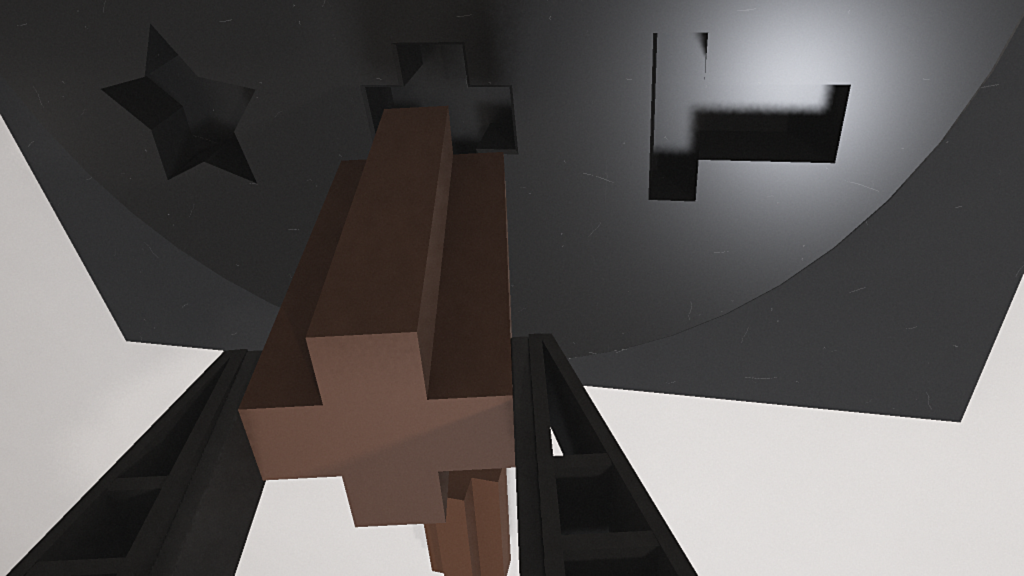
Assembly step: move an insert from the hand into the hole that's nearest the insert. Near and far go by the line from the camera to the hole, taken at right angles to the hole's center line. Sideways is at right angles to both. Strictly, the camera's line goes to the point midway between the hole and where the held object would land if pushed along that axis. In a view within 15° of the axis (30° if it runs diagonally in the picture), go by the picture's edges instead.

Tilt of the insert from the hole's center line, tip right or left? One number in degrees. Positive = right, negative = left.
-9
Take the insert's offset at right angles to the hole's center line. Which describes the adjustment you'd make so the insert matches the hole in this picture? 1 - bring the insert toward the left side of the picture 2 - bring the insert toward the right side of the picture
1
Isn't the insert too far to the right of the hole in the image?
Yes
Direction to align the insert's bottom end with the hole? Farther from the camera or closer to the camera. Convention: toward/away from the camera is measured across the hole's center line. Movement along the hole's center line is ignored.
farther
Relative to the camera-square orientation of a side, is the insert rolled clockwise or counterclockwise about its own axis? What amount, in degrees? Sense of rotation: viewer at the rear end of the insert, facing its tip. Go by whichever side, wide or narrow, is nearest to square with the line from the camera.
counterclockwise, 15°
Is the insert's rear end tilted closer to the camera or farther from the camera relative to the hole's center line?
closer
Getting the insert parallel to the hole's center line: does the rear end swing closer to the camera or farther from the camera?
farther
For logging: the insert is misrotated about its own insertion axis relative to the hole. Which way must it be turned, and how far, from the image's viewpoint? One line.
counterclockwise 2 degrees
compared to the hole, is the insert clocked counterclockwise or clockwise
clockwise
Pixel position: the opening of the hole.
x=439, y=119
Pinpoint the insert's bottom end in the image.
x=425, y=184
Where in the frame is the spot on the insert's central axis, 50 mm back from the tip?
x=398, y=346
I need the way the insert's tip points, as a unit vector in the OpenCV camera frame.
[-0.02, -0.56, 0.83]
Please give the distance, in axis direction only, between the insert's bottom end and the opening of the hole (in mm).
31 mm
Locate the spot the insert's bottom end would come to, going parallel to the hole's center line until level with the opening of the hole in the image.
x=468, y=114
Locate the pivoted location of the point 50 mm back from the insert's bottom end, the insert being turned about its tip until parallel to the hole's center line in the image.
x=315, y=362
